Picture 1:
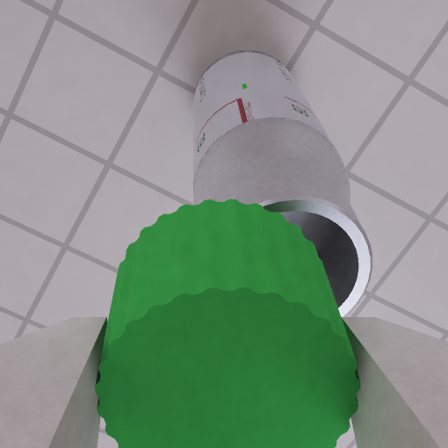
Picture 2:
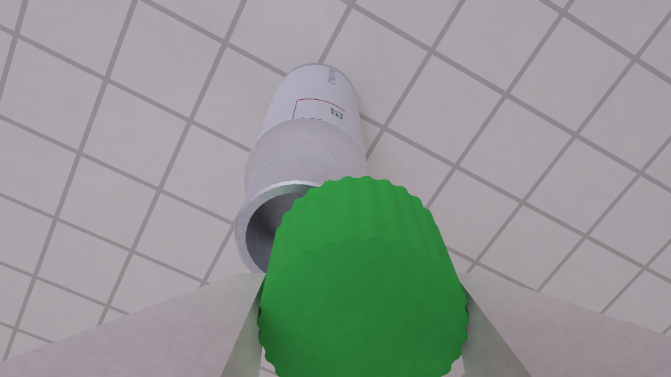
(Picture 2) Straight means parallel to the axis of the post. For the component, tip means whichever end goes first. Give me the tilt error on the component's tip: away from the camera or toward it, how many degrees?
Away from the camera, 2°

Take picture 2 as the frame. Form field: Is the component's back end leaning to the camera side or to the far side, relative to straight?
The back end leans 2° to the camera side.

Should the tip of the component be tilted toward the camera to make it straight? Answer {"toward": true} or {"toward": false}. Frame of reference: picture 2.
{"toward": true}

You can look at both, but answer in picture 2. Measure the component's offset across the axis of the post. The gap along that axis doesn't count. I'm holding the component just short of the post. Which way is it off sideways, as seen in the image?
Right.

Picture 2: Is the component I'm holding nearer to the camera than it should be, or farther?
It's nearer than it should be.

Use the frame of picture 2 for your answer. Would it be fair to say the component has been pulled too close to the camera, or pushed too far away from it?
pulled

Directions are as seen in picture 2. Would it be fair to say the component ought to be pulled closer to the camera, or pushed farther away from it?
pushed
